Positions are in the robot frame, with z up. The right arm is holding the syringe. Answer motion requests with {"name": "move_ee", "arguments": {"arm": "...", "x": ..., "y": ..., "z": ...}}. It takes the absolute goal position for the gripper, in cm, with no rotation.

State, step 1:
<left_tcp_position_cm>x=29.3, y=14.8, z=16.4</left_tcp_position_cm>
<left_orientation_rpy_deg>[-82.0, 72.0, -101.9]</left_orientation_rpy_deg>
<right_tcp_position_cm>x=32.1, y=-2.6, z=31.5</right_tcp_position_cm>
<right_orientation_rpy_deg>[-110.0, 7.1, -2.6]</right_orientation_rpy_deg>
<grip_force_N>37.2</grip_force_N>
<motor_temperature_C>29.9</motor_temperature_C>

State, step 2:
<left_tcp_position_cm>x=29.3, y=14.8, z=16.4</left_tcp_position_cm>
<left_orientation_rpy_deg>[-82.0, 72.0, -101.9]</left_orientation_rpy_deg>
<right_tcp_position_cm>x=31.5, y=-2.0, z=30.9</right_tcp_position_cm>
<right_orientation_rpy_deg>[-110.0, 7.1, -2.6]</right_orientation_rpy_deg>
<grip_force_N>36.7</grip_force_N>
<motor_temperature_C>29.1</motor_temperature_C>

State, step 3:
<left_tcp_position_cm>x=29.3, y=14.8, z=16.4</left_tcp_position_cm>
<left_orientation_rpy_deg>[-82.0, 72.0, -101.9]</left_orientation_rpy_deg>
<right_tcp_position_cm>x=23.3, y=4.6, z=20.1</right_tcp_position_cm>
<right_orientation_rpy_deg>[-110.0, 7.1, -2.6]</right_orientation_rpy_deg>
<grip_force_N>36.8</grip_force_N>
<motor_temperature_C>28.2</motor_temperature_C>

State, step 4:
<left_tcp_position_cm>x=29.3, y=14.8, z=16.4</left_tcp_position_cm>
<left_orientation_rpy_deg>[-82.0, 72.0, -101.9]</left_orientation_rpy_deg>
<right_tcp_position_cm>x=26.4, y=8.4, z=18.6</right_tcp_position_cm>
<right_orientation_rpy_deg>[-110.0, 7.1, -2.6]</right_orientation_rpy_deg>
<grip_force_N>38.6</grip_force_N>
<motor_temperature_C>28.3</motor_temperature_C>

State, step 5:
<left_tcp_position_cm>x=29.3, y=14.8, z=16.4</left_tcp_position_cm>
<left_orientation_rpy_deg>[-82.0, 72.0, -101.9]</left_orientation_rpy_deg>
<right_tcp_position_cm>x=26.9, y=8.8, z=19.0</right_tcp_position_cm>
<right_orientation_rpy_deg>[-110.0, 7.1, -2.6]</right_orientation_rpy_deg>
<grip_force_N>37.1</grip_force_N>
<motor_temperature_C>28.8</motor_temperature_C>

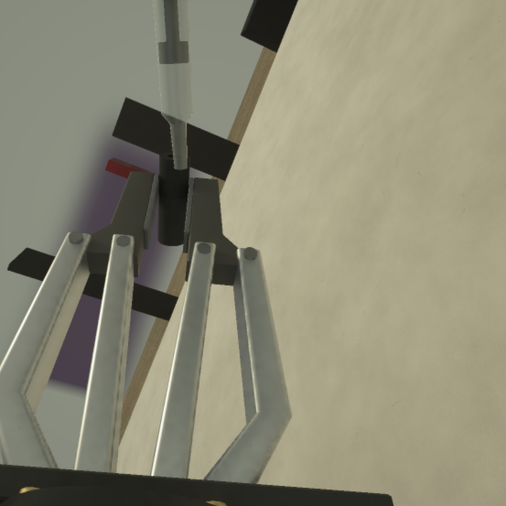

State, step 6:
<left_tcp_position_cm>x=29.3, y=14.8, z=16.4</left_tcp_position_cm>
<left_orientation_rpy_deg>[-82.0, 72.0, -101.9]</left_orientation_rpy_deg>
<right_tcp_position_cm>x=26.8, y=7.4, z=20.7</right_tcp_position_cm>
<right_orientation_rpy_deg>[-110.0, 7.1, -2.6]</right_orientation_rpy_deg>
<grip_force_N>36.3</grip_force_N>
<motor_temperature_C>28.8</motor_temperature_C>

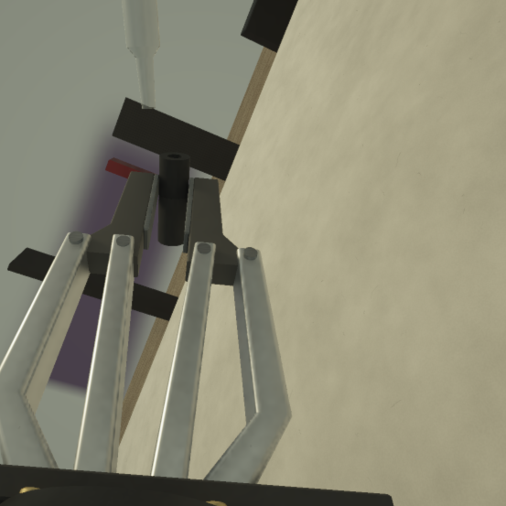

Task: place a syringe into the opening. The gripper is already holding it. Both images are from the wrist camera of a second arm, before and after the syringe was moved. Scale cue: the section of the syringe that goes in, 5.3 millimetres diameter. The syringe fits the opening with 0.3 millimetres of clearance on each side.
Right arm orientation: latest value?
[-110.0, 7.1, -2.6]
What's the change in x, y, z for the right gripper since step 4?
x=0.4, y=-1.0, z=2.1
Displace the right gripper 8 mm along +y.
{"name": "move_ee", "arguments": {"arm": "right", "x": 26.8, "y": 8.2, "z": 20.7}}
